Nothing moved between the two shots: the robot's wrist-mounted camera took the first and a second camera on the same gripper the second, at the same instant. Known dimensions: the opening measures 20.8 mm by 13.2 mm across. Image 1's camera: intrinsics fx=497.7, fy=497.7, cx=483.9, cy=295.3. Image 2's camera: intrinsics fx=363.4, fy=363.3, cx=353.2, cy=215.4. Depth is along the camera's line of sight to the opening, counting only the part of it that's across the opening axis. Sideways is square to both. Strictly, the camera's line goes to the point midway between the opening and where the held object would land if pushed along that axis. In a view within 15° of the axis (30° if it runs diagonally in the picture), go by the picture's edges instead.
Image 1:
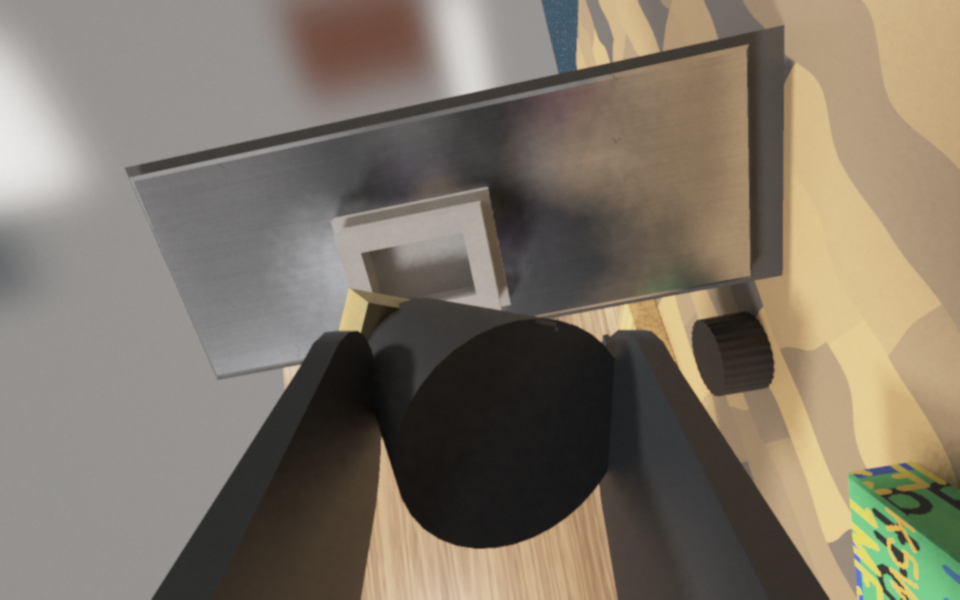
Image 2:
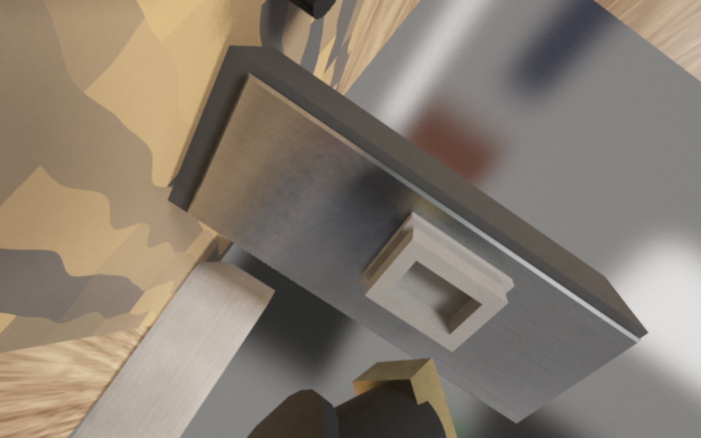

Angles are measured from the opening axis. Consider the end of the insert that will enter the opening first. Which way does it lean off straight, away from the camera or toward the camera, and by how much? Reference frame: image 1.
Away from the camera, 17°
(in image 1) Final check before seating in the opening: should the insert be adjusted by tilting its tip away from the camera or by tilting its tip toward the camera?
It should be adjusted by tilting its tip 17° toward the camera.
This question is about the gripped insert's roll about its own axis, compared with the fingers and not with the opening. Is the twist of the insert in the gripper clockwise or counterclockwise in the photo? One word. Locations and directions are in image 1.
clockwise
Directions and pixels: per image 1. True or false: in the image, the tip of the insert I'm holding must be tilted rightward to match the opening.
True
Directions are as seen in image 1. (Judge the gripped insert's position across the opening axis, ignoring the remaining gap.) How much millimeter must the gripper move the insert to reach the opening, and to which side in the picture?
1.5 mm to the left
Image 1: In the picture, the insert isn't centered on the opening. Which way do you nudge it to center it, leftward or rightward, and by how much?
Leftward, 1.5 mm
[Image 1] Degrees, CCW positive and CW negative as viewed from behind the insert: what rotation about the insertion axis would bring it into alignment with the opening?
30°
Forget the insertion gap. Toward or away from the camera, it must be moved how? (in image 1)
Away from the camera
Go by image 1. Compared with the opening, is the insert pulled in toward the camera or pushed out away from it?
Pulled in
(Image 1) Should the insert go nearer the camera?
No
